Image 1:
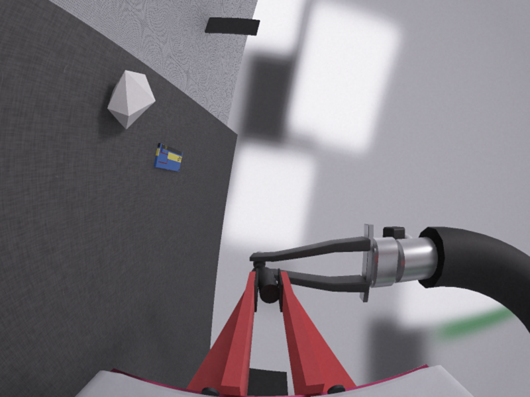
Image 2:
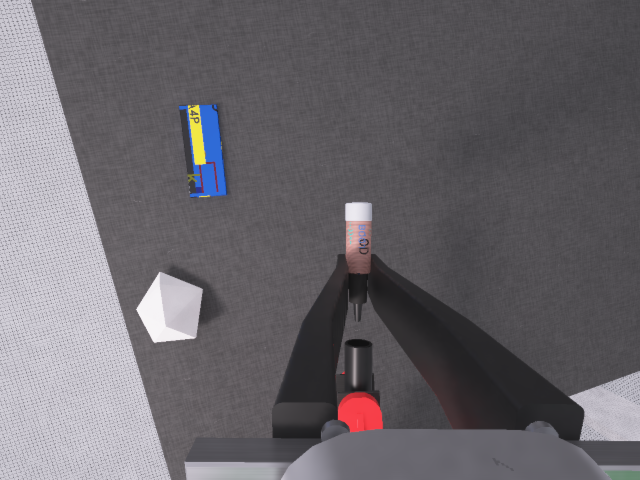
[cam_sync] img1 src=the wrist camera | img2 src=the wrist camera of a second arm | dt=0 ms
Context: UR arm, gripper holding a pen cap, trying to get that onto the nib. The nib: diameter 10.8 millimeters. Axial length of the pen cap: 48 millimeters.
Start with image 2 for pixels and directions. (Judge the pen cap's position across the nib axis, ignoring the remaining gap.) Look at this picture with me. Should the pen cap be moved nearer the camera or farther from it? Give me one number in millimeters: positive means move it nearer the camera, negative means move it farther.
-6 mm
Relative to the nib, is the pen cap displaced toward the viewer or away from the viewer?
Toward the viewer
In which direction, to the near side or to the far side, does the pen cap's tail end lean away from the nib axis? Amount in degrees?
5° to the near side
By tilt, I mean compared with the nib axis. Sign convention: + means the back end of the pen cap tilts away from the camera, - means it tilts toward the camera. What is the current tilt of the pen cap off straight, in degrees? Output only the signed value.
-5
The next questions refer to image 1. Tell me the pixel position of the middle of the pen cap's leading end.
[264, 274]
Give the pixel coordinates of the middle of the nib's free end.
[258, 271]
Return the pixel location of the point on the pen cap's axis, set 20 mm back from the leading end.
[266, 281]
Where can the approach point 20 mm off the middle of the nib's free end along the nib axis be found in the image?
[257, 277]
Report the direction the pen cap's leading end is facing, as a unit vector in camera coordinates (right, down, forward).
[-0.09, 0.05, 0.99]
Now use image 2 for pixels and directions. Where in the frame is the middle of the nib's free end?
[357, 320]
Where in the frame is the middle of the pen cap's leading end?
[358, 343]
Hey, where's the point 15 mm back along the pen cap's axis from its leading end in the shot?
[358, 370]
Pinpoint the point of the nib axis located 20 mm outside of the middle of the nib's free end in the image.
[357, 355]
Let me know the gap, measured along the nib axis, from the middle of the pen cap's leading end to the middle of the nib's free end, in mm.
10
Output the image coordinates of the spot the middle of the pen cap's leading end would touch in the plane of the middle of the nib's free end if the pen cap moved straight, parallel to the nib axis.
[358, 324]
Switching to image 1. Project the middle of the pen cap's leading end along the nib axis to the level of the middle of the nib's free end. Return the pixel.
[264, 271]
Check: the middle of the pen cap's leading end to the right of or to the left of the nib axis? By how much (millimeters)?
6 mm right
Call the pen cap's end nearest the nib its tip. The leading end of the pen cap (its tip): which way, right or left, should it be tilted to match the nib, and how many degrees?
Right, 5°
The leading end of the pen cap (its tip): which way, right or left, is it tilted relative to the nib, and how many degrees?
Left, 5°
